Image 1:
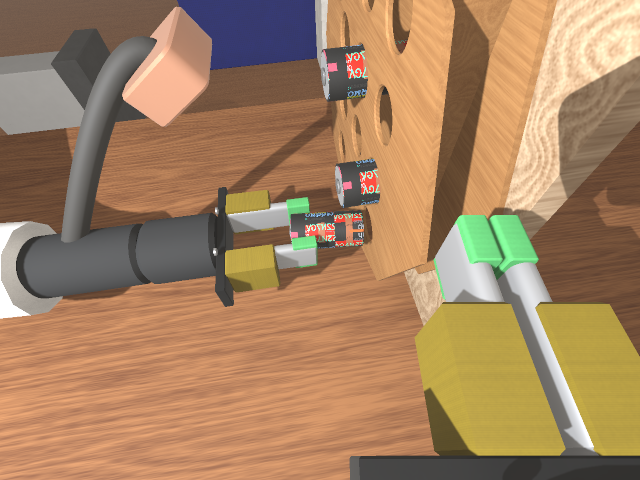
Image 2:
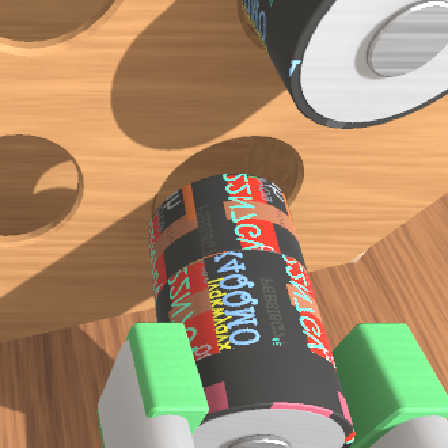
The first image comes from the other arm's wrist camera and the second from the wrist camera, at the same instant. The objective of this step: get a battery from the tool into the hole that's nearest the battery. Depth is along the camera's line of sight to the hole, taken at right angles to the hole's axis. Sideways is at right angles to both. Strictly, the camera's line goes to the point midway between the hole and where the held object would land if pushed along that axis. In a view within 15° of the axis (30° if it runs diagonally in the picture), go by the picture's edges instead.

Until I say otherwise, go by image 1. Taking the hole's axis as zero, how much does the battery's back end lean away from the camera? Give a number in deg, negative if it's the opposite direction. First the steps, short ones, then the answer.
If it were straight, the battery would be seen about 78° from end-on
It's seen about 82° from end-on
Its back end leans 82 - 78 = 4° away from the camera, so its tip points toward the camera
Answer: 4
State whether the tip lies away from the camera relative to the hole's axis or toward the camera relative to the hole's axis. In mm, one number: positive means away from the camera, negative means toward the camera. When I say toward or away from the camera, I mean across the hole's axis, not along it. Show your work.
Image 1: tip at x=361, y=227, hole at x=366, y=224
Image 2: tip at x=215, y=225, hole at x=225, y=197
Let g be the gap along the axis, d the offset away from image 1's camera, and s the offset downward in image 1
s ≈ 1.6 mm
In image 1 it looks 4.1 mm out along the axis: 0.98 g + 0.22 d = 4.1
In image 2 it looks -3.3 mm across the axis (right is positive): -0.94 d + 0.34 s = -3.3
Solving: g = 3.3 mm, d = 4.1 mm
Answer: 4.1
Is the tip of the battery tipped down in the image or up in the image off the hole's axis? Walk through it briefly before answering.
Tip at x=361, y=227
50 mm back along its center line: x=291, y=232
If it were straight, that would be at x=292, y=238
The difference has a component of 6.7 px up in the image
At about 1.4 px/mm, that's 6.7 / 1.4 = 4.8 mm
Its back end leans asin(4.8 / 50) = 6° that way, so its tip points down in the image
Answer: Down
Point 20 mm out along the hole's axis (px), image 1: x=338, y=229
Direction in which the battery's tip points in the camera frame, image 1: [1.00, -0.06, 0.01]
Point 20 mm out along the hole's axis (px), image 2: x=253, y=272
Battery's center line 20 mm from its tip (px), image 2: x=229, y=300
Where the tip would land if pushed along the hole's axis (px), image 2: x=211, y=213
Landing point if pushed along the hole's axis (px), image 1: x=365, y=227
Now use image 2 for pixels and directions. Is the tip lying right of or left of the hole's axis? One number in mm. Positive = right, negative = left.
-3.3
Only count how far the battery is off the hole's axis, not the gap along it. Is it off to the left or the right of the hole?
left
